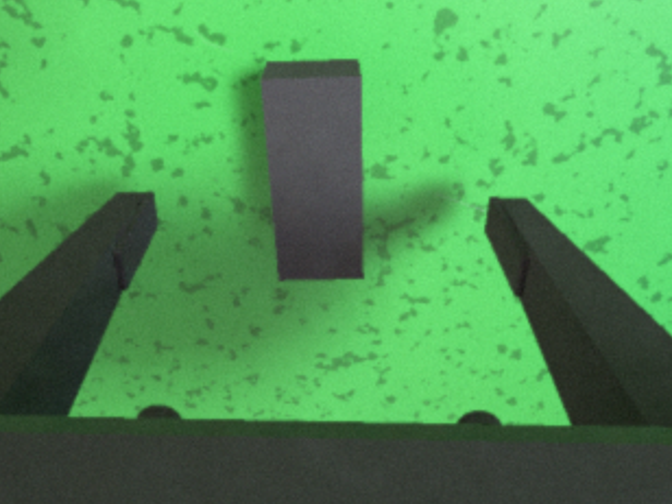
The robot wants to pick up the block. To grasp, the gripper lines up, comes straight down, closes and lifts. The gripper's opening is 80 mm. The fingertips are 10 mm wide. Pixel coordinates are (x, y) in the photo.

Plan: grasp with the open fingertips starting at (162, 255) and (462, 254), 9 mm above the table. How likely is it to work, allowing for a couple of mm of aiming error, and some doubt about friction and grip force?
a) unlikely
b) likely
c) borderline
c
